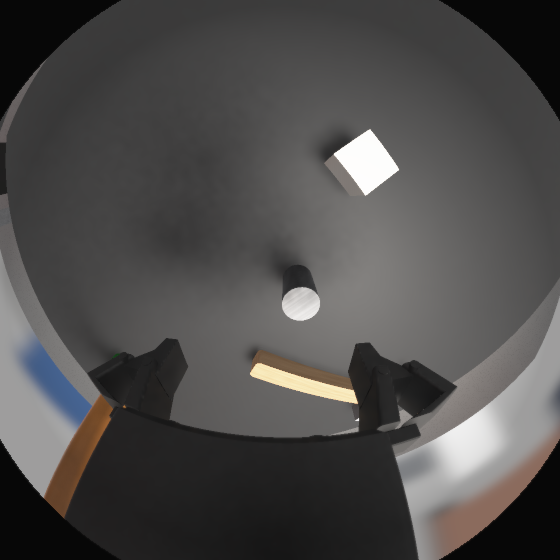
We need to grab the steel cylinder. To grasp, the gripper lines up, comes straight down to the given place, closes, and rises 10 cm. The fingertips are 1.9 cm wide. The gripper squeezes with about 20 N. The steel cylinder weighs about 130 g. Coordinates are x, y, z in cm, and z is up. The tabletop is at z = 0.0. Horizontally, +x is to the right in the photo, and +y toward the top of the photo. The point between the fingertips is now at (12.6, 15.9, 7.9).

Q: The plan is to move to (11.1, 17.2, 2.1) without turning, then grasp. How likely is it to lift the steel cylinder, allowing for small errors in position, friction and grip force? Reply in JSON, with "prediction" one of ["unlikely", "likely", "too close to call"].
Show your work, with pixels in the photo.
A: Open fingertips: (194, 285) and (310, 285)
Their height above the table: 2.1 cm
Way in: a finger hits the steel cylinder at (312, 312).
Answer: {"prediction": "unlikely"}

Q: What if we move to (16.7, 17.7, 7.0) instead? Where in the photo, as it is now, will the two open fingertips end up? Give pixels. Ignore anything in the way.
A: (263, 320) and (422, 313)

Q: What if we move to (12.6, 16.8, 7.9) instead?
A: (179, 342) and (355, 346)
